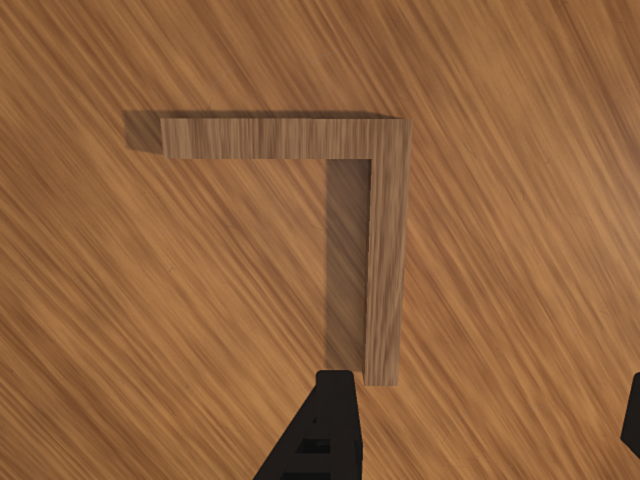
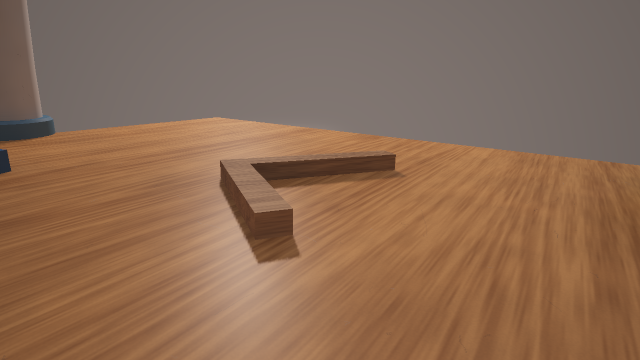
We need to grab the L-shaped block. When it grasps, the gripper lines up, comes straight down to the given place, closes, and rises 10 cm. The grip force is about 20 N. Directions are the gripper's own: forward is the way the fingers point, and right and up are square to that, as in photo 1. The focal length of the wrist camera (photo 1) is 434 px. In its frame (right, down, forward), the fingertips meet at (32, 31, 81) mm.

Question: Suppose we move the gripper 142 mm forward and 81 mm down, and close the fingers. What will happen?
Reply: It's held firmly, and lifts cleanly.
